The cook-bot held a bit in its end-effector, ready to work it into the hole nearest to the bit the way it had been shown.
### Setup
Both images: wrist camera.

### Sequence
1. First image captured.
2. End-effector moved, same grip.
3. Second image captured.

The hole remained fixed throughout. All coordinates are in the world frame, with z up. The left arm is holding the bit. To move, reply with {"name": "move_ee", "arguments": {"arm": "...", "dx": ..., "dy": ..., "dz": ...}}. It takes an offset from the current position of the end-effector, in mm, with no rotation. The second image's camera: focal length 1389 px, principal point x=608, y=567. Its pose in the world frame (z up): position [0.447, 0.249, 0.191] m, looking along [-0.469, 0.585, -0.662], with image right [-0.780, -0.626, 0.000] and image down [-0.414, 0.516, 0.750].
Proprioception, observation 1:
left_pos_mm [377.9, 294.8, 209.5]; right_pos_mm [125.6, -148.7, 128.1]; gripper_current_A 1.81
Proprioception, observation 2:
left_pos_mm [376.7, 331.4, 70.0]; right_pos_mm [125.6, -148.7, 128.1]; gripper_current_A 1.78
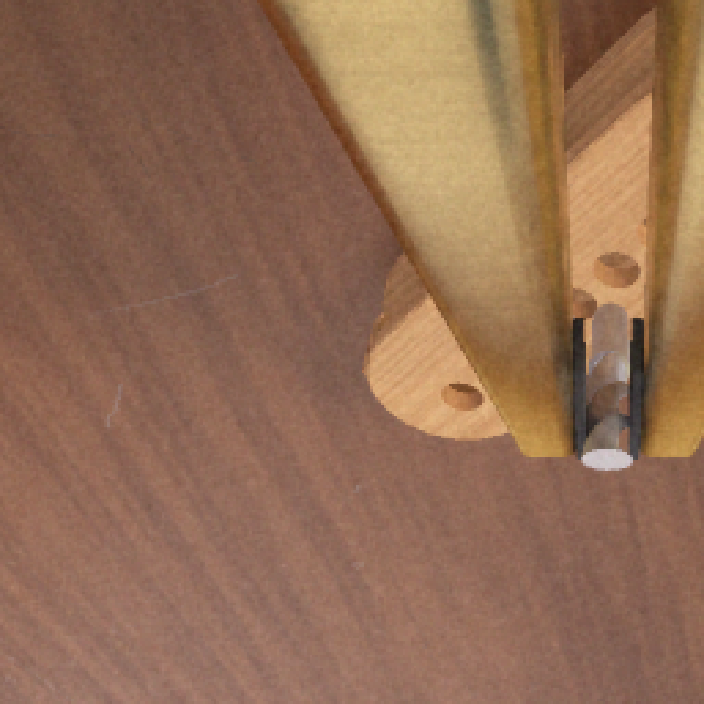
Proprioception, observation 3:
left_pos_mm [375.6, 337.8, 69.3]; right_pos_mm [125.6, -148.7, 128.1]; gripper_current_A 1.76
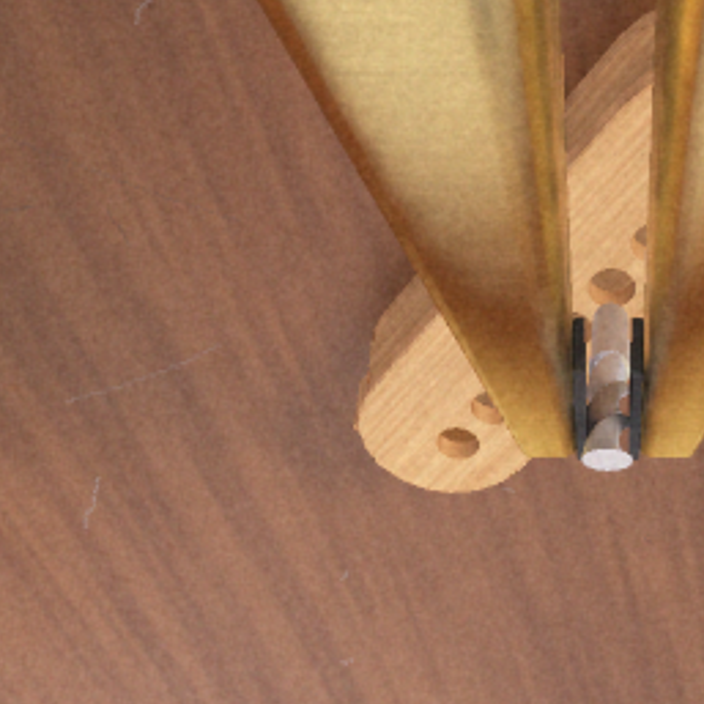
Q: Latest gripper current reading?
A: 1.76 A
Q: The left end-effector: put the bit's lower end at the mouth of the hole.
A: {"name": "move_ee", "arguments": {"arm": "left", "dx": 1.4, "dy": -2.0, "dz": -4.6}}
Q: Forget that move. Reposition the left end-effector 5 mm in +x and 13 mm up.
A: {"name": "move_ee", "arguments": {"arm": "left", "dx": 5.0, "dy": 0.0, "dz": 13.0}}
